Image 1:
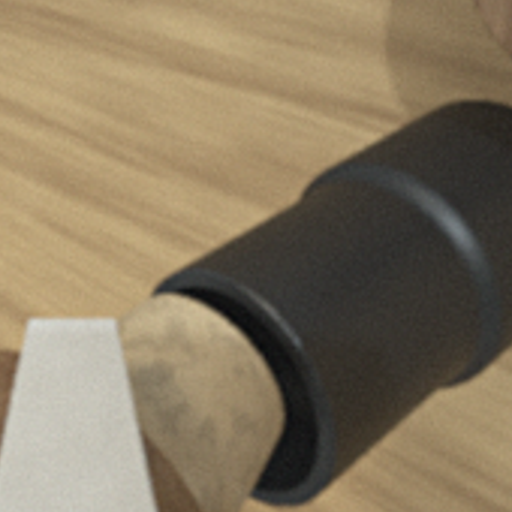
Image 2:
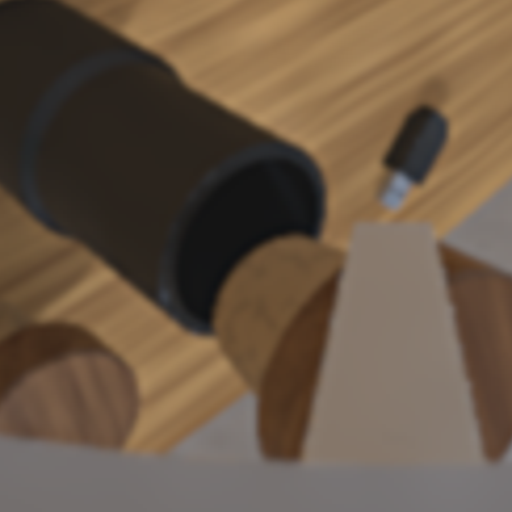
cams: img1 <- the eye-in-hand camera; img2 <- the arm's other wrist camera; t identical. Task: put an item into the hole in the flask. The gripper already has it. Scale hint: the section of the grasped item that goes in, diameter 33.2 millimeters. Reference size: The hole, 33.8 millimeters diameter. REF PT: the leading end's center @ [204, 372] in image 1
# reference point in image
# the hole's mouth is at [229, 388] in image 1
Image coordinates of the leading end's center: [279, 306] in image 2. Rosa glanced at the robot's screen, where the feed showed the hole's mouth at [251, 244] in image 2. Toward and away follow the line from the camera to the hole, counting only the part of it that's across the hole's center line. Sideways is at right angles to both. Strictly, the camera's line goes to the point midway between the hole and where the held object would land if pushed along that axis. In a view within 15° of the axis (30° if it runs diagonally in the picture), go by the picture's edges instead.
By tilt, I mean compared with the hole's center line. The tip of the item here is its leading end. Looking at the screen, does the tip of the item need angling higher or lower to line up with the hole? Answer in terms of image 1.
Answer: Lower
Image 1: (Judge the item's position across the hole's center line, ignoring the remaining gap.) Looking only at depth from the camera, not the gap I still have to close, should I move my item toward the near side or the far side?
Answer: Toward the far side.
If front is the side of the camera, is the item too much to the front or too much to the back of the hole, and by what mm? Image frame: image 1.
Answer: Too much to the front, 8 mm.
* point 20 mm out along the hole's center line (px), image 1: [139, 452]
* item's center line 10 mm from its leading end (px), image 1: [163, 416]
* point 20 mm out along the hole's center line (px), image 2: [332, 296]
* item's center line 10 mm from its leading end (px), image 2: [314, 330]
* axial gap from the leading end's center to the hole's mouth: 8 mm
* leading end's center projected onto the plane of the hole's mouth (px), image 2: [248, 285]
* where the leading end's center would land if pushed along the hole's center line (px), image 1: [240, 347]
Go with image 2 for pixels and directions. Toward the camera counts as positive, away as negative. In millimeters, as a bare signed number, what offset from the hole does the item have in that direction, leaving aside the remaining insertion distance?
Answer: -6
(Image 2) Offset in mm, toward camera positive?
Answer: -6 mm
